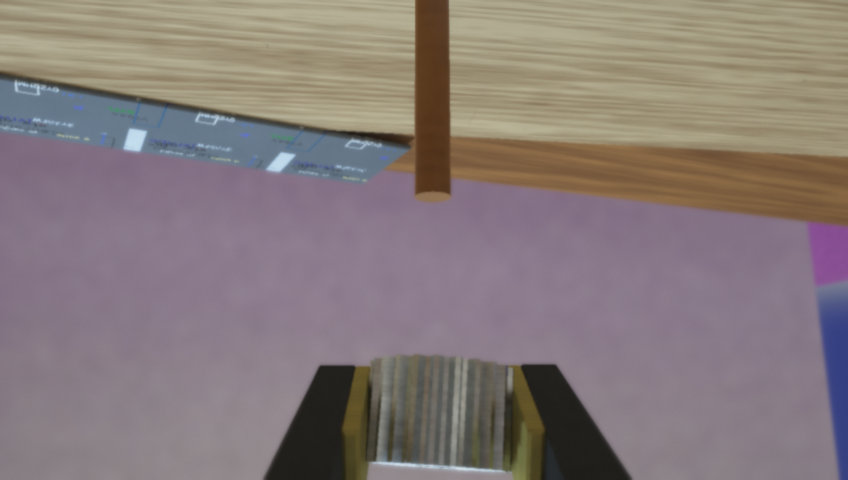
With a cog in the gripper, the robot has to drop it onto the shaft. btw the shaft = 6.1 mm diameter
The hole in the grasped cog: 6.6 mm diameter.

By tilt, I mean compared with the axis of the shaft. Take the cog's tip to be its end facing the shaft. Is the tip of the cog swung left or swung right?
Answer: It's swung right.

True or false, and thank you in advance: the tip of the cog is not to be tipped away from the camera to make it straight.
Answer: True

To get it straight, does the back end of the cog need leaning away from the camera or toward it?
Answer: Away from the camera

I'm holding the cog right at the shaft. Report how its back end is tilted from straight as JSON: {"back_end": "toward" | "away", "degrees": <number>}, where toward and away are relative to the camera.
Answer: {"back_end": "toward", "degrees": 4}

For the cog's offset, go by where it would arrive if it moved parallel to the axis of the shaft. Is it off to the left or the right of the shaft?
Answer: right

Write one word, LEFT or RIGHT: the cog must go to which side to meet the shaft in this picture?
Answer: LEFT
